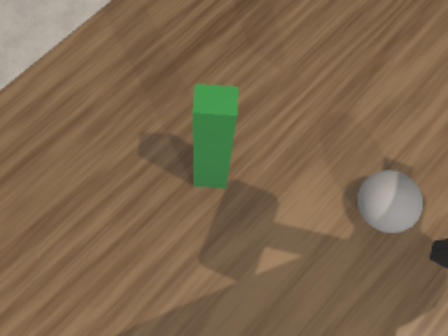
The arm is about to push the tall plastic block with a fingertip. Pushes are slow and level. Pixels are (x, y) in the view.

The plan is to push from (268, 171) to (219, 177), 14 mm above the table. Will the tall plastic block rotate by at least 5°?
Yes.
